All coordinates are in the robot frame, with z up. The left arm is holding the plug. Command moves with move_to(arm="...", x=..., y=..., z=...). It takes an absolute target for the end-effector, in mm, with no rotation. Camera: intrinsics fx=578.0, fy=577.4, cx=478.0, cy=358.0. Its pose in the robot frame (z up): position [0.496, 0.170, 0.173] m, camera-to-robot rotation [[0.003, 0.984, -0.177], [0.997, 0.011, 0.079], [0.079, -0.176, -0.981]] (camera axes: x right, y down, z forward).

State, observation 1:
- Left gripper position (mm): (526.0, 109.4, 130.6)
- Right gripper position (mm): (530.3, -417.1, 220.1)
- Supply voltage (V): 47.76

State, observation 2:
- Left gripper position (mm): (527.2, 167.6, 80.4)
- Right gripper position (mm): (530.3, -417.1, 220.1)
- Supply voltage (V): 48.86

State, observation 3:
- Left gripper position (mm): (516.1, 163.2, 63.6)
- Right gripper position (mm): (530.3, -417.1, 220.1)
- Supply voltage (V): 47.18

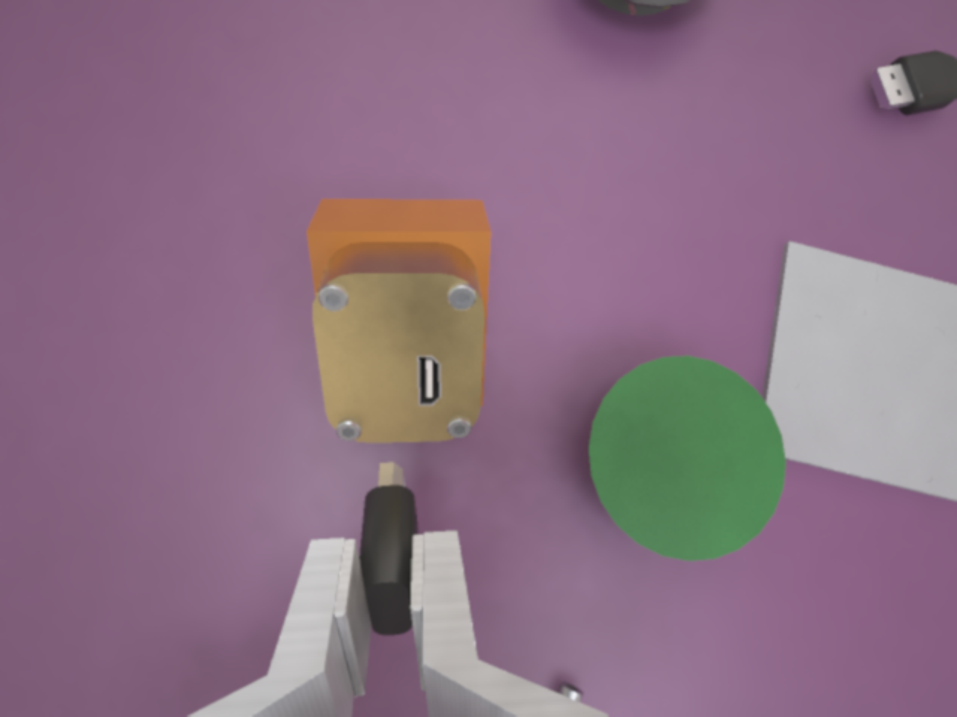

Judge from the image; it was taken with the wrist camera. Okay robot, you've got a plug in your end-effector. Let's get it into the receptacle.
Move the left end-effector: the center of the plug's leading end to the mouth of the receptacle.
move_to(arm="left", x=491.2, y=170.1, z=44.7)
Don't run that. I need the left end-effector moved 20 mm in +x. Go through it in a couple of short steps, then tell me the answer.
Now at (516.1, 163.2, 63.6)
Move by (20.0, 0.0, 0.0)
x: 516.1 + 20.0 = 536.1
y: 163.2 + 0.0 = 163.2
z: 63.6 + 0.0 = 63.6
Final answer: move_to(arm="left", x=536.1, y=163.2, z=63.6)
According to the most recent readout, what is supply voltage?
47.18 V
